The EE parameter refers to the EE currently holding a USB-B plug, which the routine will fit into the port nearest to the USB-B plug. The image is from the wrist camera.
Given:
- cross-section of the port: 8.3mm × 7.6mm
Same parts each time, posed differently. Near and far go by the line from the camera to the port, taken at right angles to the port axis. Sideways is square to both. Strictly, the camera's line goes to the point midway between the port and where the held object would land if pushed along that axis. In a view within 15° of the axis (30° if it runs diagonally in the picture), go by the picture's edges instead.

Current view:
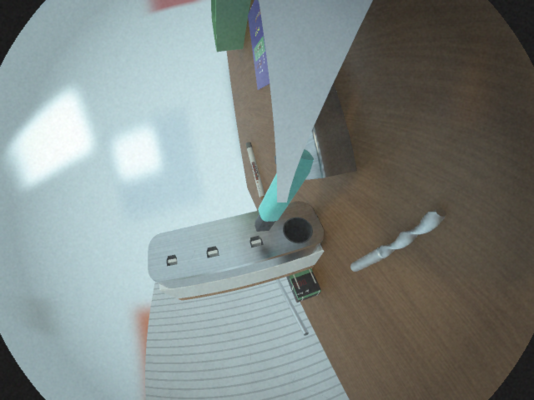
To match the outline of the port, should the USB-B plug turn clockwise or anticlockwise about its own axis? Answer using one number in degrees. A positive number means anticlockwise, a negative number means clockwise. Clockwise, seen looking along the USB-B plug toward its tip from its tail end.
-0.7
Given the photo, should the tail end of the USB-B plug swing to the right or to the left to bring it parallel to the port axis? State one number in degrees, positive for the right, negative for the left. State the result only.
-20.5
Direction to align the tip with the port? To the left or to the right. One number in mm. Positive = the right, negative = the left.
-3.9
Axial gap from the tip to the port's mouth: 18.1 mm

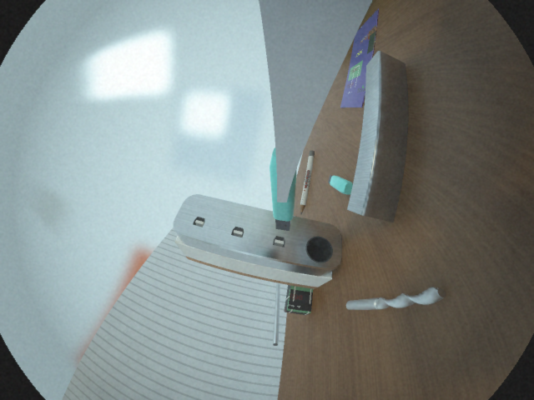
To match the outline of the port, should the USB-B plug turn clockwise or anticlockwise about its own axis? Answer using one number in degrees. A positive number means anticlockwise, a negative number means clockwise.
1.9
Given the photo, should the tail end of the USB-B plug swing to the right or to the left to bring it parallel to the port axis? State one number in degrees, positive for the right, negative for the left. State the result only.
10.7
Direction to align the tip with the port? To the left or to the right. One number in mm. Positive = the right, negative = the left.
1.3
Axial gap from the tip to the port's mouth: 23.1 mm

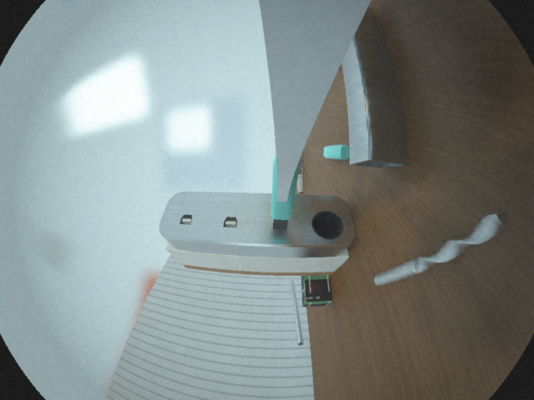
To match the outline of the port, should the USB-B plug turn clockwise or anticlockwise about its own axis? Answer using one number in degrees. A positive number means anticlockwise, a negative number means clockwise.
0.0
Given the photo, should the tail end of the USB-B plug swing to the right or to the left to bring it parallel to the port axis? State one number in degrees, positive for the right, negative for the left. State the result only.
0.0
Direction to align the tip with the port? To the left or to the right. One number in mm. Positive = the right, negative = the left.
0.0
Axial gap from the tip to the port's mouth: 0.2 mm
